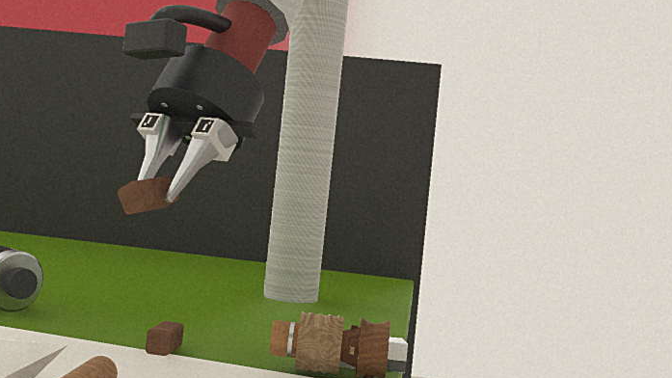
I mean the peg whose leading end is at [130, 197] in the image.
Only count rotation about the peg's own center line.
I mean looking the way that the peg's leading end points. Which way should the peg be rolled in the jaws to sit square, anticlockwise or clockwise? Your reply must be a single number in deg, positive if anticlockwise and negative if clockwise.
30
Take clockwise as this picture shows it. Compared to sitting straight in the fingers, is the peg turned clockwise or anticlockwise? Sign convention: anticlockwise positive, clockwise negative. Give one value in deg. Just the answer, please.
30
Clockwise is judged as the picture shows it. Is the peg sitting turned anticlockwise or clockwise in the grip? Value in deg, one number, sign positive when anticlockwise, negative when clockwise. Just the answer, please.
30
